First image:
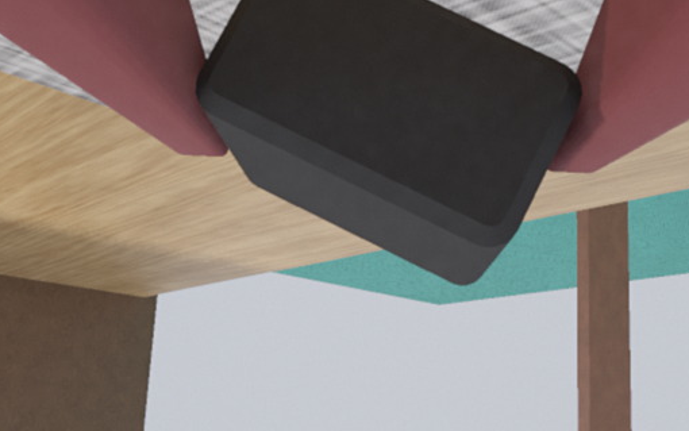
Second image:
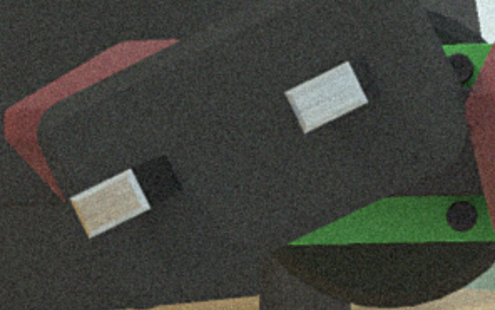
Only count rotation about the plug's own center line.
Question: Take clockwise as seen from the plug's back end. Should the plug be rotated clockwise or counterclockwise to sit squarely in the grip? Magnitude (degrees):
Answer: 24° counterclockwise
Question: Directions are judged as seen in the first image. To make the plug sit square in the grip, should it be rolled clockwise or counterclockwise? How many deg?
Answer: 24° counterclockwise
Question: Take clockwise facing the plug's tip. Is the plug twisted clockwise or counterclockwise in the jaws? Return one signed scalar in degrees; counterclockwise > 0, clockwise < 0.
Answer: 24
